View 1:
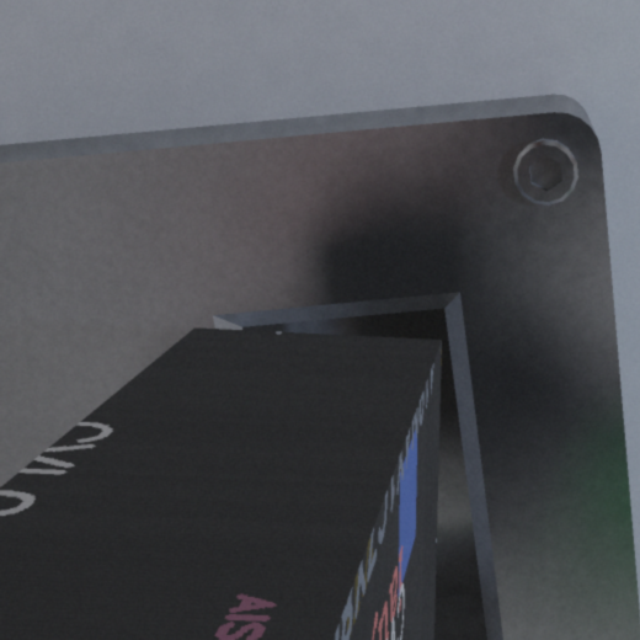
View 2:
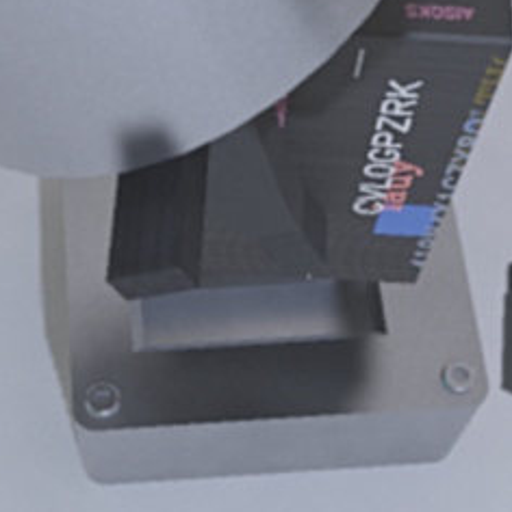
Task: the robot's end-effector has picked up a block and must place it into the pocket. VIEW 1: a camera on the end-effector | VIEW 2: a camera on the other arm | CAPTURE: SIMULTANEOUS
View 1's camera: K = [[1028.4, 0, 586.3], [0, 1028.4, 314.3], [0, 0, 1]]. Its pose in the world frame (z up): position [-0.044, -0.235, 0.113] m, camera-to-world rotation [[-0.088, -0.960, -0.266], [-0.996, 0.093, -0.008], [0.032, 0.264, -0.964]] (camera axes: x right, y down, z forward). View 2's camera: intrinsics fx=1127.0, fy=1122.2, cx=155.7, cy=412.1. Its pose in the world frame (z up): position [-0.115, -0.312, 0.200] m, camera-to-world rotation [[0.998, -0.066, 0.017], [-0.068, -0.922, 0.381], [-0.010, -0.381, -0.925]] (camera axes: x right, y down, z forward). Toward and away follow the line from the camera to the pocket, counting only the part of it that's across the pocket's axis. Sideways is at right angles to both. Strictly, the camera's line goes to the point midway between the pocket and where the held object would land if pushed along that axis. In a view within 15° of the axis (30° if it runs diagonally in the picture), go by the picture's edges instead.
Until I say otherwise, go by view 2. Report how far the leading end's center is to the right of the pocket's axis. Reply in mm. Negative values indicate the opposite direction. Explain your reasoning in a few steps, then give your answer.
Leading end at (291, 228), pocket at (254, 284)
Gap along the axis ≈ 19.2 mm
Pushed straight in, it lands at (281, 282)
Its miss has a component of 26.4 px to the right
Scale that way ≈ 5.34 px/mm
Offset = 26.4 / 5.34 = 4.9 mm
So: +4.9
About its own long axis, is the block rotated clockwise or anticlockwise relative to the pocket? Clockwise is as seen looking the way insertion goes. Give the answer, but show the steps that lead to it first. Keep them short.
Across its leading end, its midline runs from (173, 220) to (411, 235)
Matched to the pocket, that would run from (173, 235) to (409, 220)
So it's rolled about 9° clockwise
So: clockwise
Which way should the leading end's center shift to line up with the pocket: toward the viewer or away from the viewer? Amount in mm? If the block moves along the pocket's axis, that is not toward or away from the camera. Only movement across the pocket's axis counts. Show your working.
View 2: leading end at (291, 228), pocket at (254, 284)
View 1: leading end at (322, 565), pocket at (370, 517)
Let g be the gap along the axis, d the offset away from view 2's camera, and s the offset to the right in view 2
s ≈ 4.9 mm
In view 2 it looks 10.5 mm out along the axis: 0.49 g + 0.87 d - 0.02 s = 10.5
In view 1 it looks -2.4 mm across the axis (right is positive): -0.98 d - 0.21 s = -2.4
Solving: g = 19.1 mm, d = 1.4 mm
So: toward, 1.4 mm
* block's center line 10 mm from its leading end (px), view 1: (293, 629)
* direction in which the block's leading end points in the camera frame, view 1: [-0.03, -0.26, 0.96]
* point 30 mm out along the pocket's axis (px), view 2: (267, 195)
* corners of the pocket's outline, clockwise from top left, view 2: (136, 244), (360, 230), (375, 326), (143, 341)
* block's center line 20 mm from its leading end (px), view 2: (304, 159)
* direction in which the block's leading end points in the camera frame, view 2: [0.01, 0.38, 0.92]
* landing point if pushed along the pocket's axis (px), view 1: (361, 473)
